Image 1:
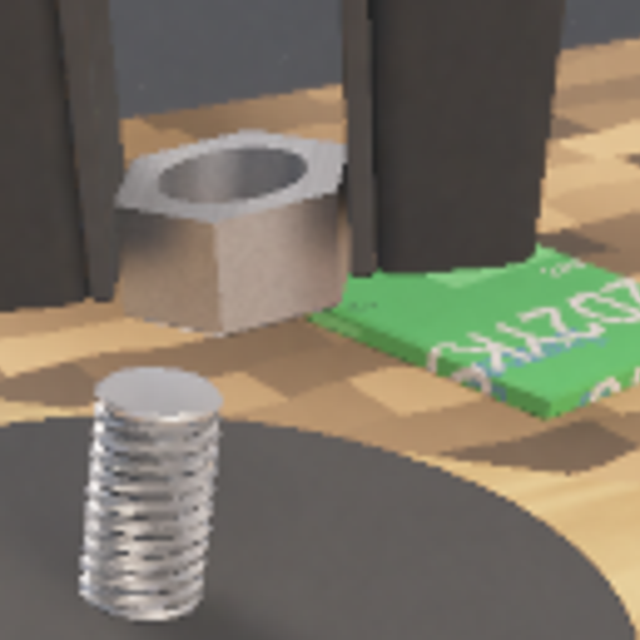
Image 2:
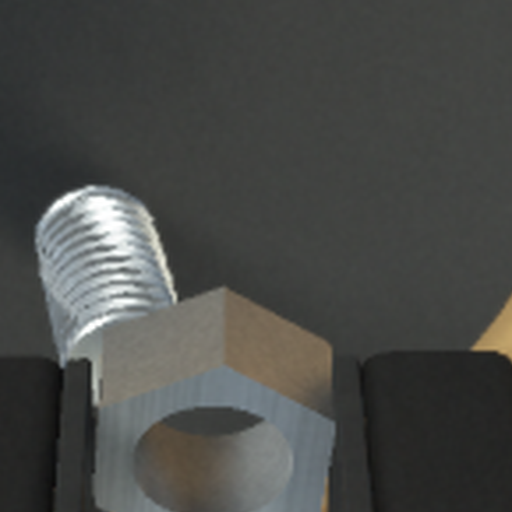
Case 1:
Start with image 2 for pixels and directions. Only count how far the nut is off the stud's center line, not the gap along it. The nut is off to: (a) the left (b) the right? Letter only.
b
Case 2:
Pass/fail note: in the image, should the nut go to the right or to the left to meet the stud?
To the left
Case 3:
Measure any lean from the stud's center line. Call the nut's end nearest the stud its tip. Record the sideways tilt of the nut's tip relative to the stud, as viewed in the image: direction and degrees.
Right, 11°
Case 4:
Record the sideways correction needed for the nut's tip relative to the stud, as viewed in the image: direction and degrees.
Left, 11°
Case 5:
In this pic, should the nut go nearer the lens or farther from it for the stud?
Farther
